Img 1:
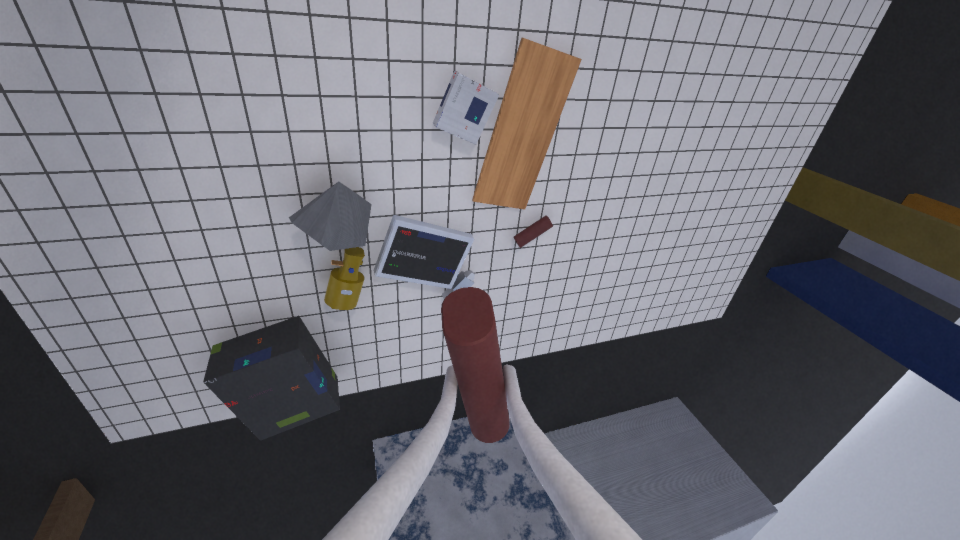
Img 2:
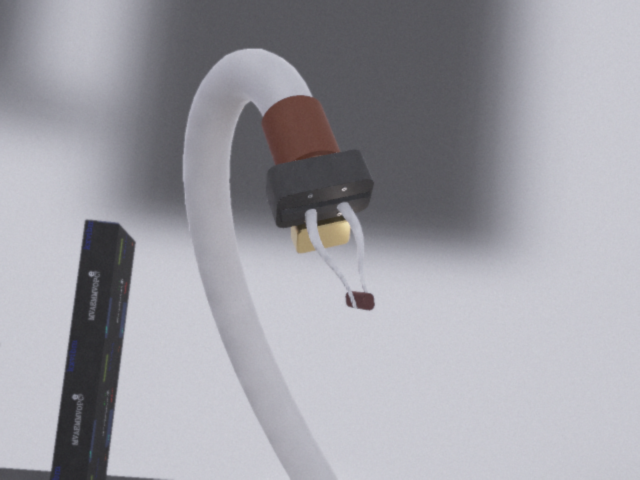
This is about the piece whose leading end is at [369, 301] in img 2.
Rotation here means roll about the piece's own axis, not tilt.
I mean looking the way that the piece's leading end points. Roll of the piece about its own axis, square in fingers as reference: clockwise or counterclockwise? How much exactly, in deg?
counterclockwise, 7 degrees
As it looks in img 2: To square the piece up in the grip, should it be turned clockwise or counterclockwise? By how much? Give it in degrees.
counterclockwise, 7 degrees
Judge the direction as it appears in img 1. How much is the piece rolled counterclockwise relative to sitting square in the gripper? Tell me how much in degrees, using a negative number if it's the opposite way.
+7
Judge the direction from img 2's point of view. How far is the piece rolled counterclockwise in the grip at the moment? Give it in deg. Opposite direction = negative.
-7
